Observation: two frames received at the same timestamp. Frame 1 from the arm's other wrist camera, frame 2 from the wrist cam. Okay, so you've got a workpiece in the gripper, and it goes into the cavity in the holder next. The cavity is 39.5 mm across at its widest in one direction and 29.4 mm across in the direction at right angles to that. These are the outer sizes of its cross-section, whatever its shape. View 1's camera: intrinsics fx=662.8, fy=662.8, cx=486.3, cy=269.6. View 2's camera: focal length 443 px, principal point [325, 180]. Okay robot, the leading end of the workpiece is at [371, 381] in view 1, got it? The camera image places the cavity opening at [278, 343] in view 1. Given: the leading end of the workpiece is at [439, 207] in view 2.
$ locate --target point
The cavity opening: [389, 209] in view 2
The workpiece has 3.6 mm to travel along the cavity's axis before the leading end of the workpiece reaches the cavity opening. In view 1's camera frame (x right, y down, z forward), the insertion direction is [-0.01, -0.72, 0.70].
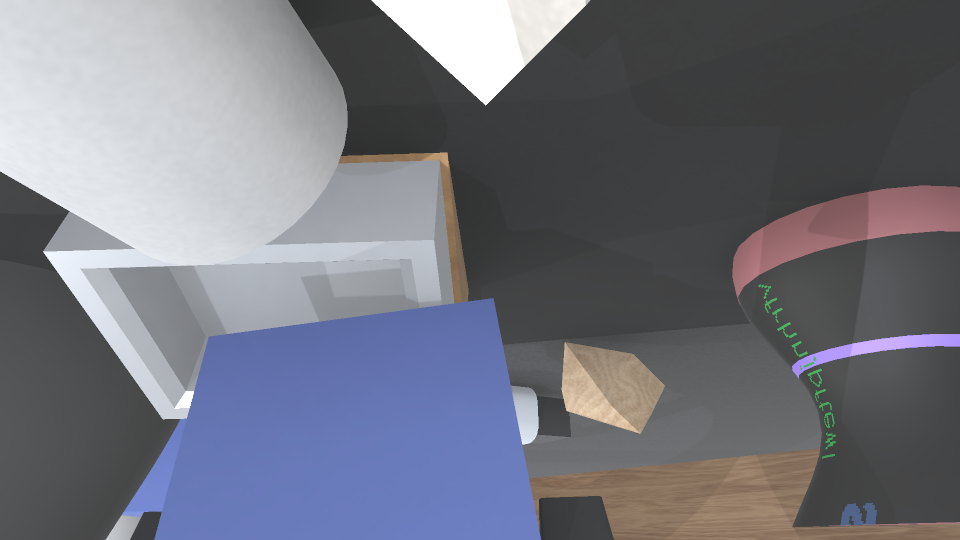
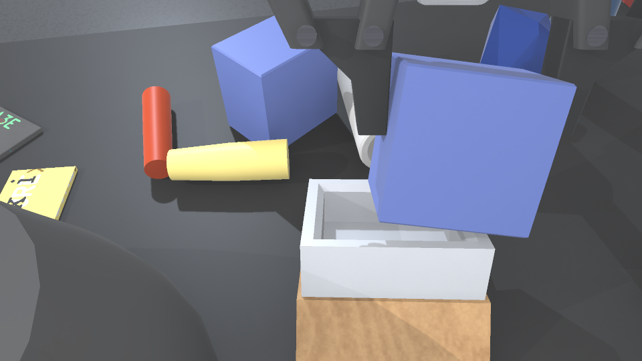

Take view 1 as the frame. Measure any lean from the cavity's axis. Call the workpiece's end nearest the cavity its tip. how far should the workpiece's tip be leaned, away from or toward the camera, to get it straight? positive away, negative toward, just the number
-7°

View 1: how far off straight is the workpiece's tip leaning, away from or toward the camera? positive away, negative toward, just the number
+7°

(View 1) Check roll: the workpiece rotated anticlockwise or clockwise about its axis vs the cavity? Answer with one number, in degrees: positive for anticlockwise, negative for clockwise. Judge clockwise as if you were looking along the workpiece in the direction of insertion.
2

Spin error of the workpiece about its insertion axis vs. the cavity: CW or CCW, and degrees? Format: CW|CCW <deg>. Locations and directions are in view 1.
CCW 2

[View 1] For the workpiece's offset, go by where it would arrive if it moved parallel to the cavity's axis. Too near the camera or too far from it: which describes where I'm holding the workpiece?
Too far from it.

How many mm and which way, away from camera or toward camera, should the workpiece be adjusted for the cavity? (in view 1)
0.9 mm toward the camera.

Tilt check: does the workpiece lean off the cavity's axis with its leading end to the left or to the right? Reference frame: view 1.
left

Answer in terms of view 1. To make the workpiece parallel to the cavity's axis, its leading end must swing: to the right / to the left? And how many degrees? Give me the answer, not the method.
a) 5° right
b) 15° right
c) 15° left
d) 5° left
a

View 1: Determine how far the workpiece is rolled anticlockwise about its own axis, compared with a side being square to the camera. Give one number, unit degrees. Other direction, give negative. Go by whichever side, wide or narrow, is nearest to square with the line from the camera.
11
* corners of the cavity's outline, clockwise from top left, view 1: [102, 278], [397, 270], [421, 395], [182, 401]
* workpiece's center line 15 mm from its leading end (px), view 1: [370, 468]
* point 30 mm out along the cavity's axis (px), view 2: [396, 111]
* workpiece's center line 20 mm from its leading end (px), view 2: [455, 139]
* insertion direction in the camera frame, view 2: [0.00, 0.90, 0.44]
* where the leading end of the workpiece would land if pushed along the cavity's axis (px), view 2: [438, 218]
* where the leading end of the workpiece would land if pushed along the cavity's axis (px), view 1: [374, 362]
